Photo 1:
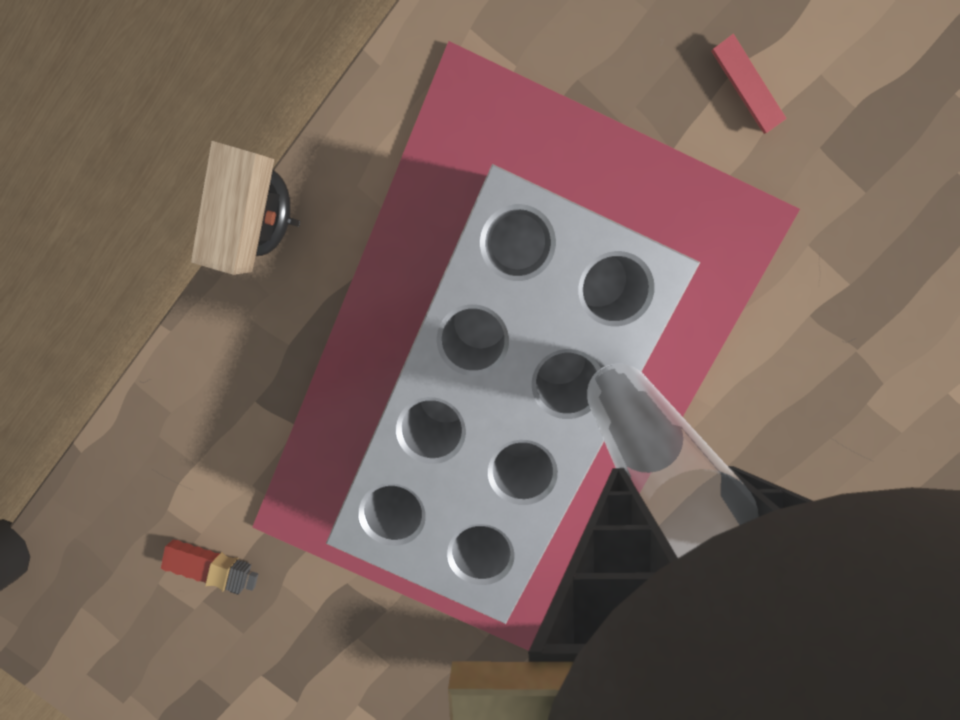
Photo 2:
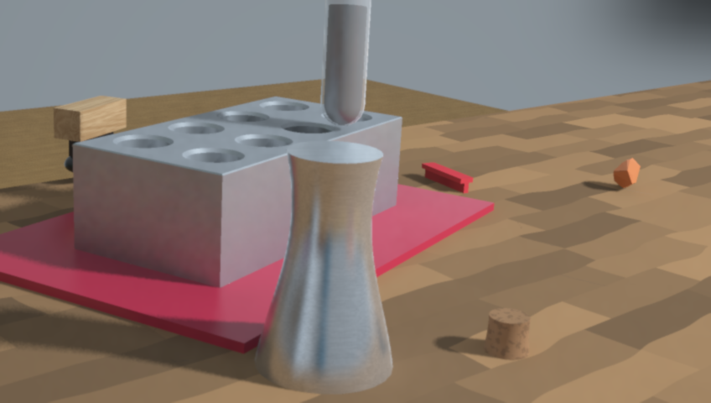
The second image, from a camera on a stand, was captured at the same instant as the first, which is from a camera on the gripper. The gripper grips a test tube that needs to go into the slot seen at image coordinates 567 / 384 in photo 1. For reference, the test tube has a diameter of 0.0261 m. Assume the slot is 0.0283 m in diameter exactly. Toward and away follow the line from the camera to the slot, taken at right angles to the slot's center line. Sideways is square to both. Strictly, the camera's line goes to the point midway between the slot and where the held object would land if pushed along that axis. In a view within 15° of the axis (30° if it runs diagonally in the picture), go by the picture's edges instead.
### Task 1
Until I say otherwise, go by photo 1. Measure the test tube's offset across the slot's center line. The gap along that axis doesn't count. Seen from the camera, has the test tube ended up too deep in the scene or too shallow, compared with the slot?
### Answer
Too deep
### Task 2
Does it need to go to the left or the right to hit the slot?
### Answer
left
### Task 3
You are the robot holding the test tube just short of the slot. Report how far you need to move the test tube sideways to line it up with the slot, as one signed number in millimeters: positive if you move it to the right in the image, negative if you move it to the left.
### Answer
-17.7 mm
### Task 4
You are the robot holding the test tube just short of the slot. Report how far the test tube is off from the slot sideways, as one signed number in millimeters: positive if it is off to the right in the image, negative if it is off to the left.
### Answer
+17.7 mm
